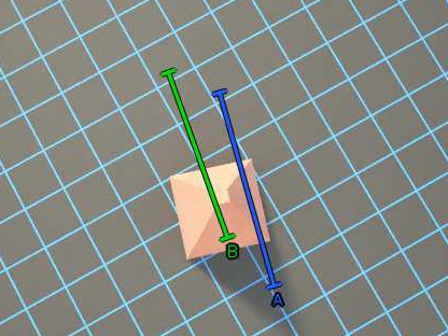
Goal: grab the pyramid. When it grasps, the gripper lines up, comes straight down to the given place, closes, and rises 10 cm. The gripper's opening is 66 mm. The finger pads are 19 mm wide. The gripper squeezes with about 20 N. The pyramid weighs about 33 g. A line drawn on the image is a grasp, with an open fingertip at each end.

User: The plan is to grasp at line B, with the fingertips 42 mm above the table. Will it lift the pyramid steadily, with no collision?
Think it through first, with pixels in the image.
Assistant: Open fingertips: (168, 72) and (227, 237)
Way in: clear.
The fingers overlap it by 23 mm from their tips.
Width at the pads: 15 mm
Once gripped, the pads press on it about 15° from head-on.
Weight: about 33 g
Center of mass: (220, 206), 1 mm horizontally from the middle of where it's gripped
The pads can hold that.
Answer: Yes
